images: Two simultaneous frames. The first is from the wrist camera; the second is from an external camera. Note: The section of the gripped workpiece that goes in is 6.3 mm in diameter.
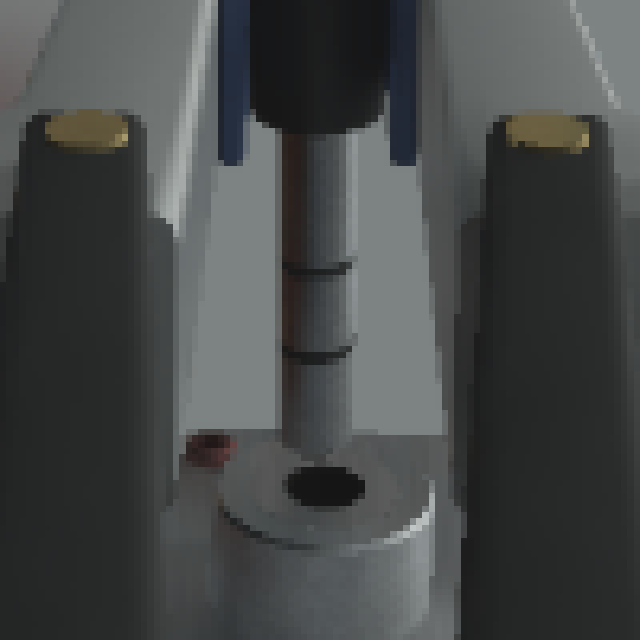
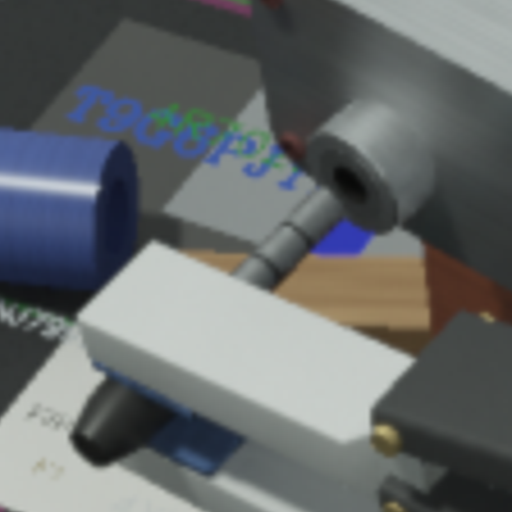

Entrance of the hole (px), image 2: (350, 184)
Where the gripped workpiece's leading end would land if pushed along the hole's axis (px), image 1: (312, 482)
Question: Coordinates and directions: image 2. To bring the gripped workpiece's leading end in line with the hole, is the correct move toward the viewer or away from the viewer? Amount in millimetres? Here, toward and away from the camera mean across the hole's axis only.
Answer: 1.2 mm toward
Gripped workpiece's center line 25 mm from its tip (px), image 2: (229, 305)
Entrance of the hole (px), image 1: (324, 487)
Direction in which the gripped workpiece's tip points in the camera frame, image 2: [0.58, -0.70, 0.42]
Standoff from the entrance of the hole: 3.6 mm
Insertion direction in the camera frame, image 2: [0.65, -0.64, 0.42]
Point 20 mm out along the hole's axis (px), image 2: (259, 259)
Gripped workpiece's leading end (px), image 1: (314, 442)
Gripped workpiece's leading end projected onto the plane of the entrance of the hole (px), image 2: (347, 187)
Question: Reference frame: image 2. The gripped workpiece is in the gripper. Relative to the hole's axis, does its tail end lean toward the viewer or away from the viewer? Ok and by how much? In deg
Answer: 1° toward
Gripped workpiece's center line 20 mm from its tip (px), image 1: (316, 220)
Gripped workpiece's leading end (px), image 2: (332, 200)
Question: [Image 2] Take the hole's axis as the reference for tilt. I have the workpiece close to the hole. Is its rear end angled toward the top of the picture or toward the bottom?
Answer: Bottom
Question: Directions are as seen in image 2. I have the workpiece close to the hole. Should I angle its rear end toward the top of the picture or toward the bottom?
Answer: Top
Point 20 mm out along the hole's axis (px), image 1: (336, 257)
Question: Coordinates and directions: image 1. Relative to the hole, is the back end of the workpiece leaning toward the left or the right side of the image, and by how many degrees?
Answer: Toward the left side, 2 degrees
